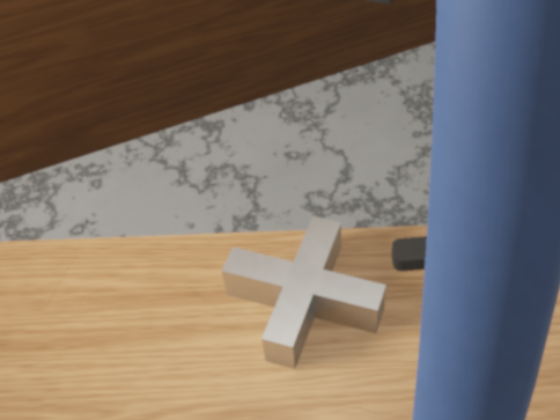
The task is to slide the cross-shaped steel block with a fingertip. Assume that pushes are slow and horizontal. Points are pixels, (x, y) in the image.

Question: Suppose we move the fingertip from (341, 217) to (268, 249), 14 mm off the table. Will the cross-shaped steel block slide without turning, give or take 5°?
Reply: No

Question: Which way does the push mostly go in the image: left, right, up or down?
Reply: left
